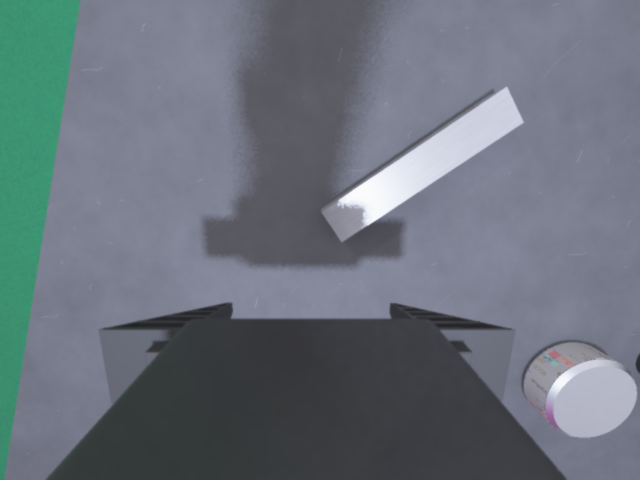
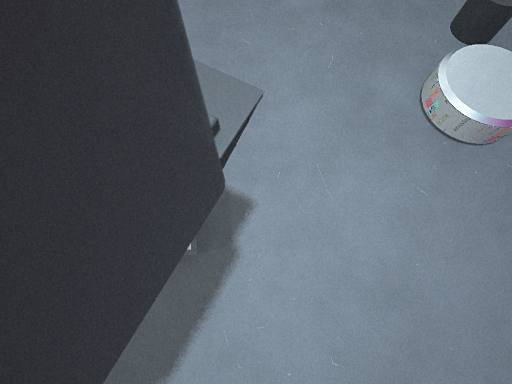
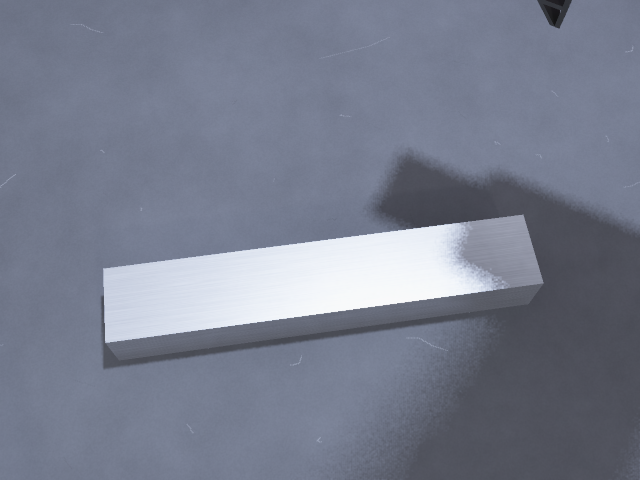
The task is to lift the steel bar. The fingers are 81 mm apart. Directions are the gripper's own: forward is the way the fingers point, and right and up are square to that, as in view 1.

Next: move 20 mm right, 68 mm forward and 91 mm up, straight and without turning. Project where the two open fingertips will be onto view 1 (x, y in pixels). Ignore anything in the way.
[284, 140] and [400, 142]

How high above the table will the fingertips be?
42 mm

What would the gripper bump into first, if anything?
Nothing

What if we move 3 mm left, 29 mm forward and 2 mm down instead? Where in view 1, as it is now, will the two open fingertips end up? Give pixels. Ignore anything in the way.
[241, 289] and [371, 290]

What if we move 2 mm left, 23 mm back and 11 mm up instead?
[211, 307] and [402, 308]

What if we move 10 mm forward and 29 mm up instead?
[235, 248] and [388, 250]

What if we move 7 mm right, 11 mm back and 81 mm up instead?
[230, 137] and [425, 141]
